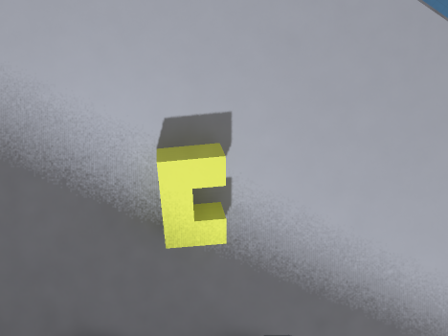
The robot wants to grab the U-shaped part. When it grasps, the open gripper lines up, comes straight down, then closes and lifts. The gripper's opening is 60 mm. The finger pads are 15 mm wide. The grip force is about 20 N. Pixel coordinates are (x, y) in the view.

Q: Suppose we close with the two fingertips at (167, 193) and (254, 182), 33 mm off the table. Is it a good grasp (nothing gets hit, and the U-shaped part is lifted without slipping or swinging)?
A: No.
